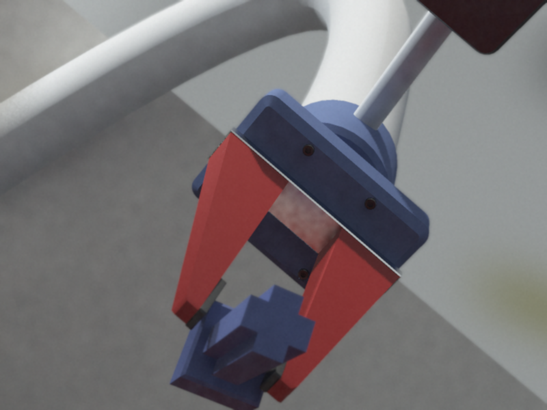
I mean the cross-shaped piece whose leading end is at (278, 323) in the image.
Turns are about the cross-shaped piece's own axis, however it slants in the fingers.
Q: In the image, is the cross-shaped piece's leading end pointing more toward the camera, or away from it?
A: Toward
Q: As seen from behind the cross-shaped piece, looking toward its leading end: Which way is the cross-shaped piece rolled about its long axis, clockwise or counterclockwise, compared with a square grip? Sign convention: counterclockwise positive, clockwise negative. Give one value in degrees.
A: -18
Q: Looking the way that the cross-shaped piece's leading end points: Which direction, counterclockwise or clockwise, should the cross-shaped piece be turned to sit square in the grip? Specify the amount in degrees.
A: 18° counterclockwise
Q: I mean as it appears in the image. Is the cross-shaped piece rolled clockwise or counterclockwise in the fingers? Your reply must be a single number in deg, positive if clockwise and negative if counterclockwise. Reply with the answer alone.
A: -18
